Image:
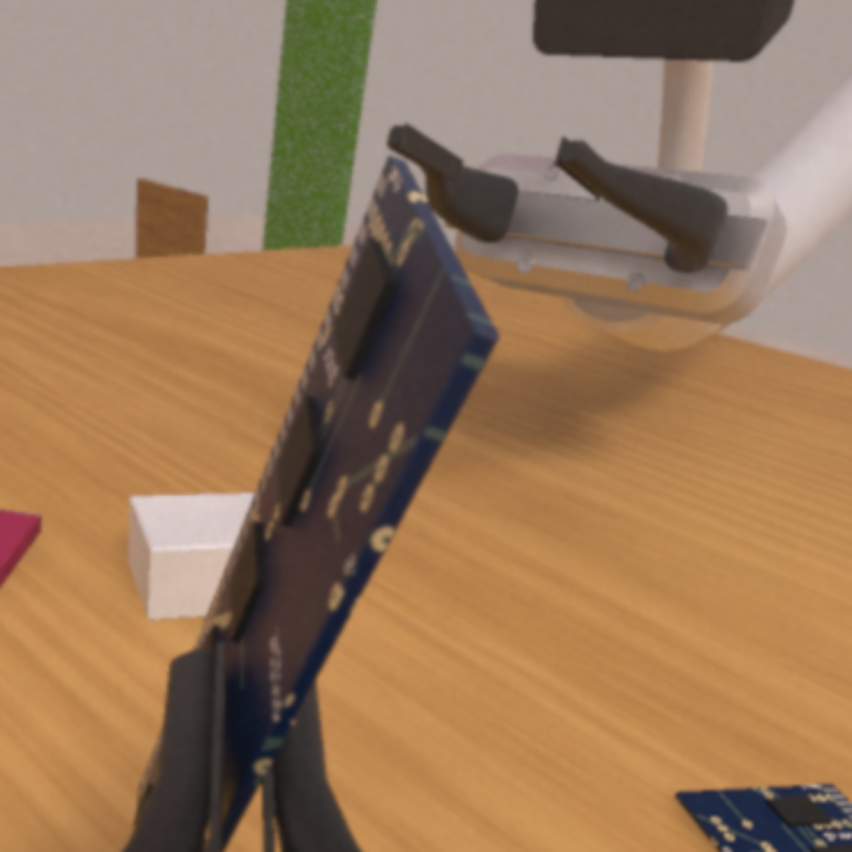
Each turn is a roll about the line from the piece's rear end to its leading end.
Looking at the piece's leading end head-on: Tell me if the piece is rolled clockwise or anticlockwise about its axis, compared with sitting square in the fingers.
anticlockwise
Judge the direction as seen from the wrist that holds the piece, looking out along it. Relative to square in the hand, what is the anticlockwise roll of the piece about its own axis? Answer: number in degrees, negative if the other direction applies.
-19
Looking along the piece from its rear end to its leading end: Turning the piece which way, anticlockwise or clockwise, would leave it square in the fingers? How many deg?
anticlockwise, 19 deg
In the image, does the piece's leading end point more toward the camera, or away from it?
away
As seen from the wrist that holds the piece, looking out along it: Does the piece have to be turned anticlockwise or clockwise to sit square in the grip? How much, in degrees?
anticlockwise, 19 deg
